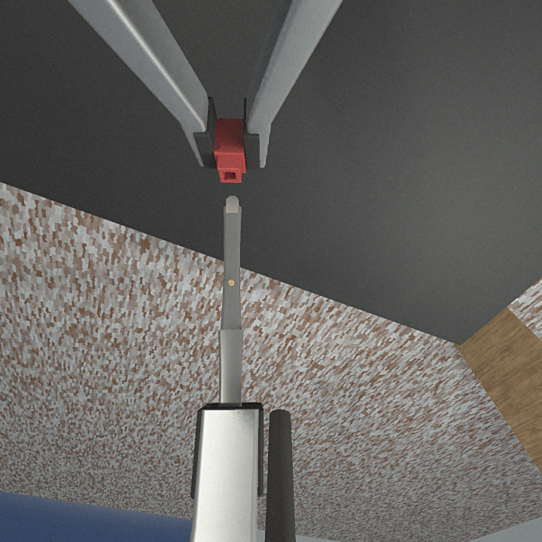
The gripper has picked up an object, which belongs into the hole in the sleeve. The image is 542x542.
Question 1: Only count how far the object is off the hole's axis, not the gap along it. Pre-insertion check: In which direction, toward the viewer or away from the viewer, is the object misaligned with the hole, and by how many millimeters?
Away from the viewer, 1.7 mm
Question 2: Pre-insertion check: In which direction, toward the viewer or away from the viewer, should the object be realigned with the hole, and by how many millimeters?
Toward the viewer, 1.7 mm
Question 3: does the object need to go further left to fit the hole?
yes
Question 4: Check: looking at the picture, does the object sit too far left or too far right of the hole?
Too far right
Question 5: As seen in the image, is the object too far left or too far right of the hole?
Too far right
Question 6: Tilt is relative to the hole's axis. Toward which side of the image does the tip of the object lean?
Left
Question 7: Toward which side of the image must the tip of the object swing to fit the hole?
Right
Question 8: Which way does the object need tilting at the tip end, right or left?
Right
